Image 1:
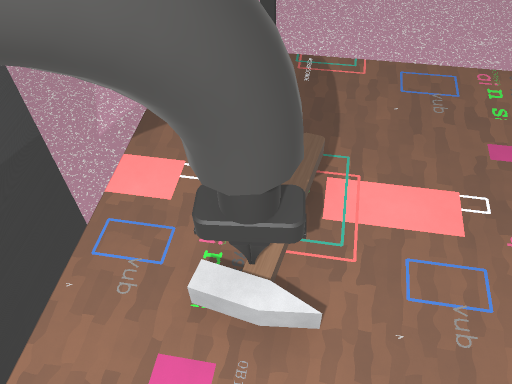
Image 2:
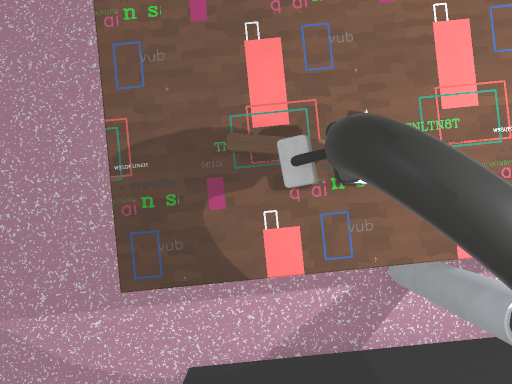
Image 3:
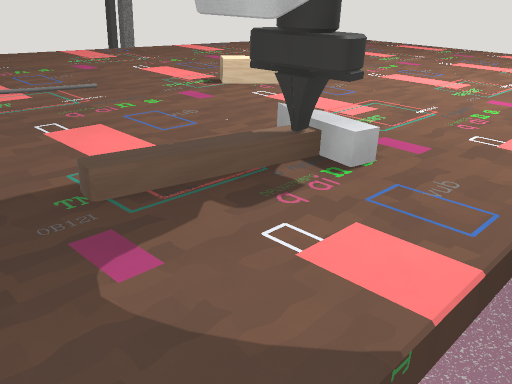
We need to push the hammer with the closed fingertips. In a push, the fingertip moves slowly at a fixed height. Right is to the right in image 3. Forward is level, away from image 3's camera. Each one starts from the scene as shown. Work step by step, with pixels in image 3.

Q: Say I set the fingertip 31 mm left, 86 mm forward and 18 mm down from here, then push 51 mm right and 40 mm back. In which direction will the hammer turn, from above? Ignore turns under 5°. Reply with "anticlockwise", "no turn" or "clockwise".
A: Center of mass: (315, 135)
Path: (258, 123) to (316, 136)
Looking along the push, its line passes 24 mm left of the center of mass.
Pushing on the left turns it clockwise.
Answer: clockwise

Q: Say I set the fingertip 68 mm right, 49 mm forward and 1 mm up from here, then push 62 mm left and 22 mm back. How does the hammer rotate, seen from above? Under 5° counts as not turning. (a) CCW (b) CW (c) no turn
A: Center of mass: (315, 135)
Path: (371, 117) to (303, 121)
Looking along the push, its line passes 11 mm right of the center of mass.
Pushing on the right turns it counterclockwise.
Answer: a
